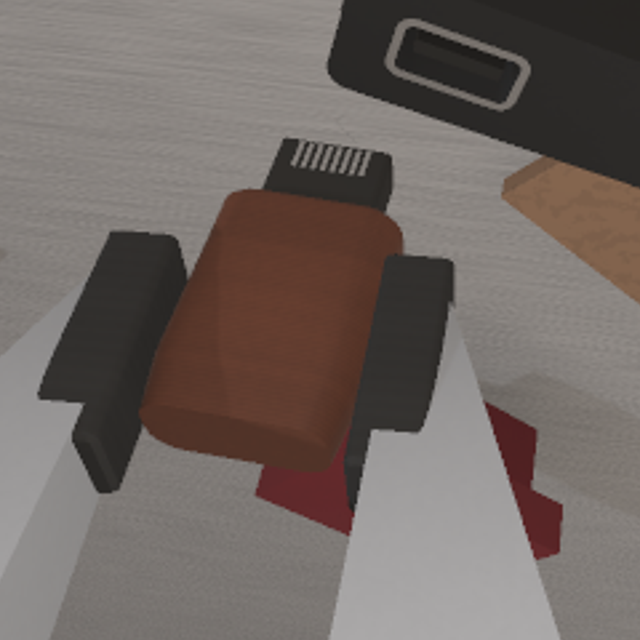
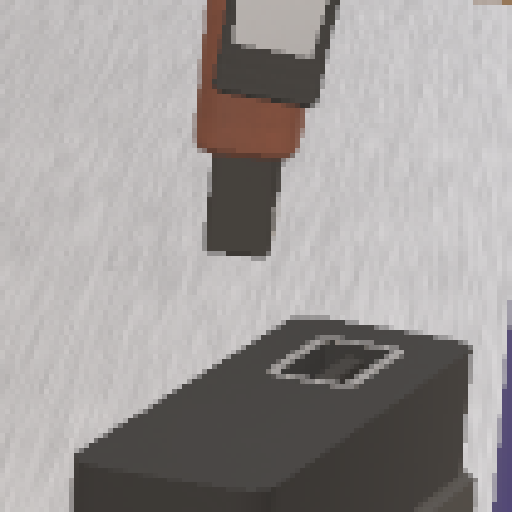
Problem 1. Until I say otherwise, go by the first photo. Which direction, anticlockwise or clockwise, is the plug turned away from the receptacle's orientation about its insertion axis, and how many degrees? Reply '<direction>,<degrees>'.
anticlockwise,17
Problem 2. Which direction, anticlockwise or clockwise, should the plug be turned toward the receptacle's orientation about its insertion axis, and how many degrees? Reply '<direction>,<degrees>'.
clockwise,17
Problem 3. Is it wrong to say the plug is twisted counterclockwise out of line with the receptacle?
No
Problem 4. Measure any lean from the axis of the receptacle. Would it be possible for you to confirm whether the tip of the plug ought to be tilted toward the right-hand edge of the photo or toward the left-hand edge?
It ought to be tilted toward the left-hand edge.
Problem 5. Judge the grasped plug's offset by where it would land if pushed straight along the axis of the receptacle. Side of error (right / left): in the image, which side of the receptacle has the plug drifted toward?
Left
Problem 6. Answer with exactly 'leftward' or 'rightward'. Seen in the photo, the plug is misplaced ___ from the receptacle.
leftward
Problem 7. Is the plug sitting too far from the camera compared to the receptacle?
Yes
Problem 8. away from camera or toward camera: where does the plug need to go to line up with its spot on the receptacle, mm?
toward camera, 11.6 mm
